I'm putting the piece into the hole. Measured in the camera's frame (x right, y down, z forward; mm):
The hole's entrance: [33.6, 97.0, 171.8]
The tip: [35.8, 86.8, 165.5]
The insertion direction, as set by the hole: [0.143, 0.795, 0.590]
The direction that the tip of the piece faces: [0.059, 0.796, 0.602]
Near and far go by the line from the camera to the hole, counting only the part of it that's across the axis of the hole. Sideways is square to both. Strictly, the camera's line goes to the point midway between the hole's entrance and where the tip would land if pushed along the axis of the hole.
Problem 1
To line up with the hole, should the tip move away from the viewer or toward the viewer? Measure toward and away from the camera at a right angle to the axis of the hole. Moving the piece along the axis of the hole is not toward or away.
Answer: toward
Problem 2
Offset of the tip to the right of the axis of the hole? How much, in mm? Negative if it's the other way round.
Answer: 4
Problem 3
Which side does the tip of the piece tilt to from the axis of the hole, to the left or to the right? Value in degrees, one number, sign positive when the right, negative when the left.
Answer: -4.9
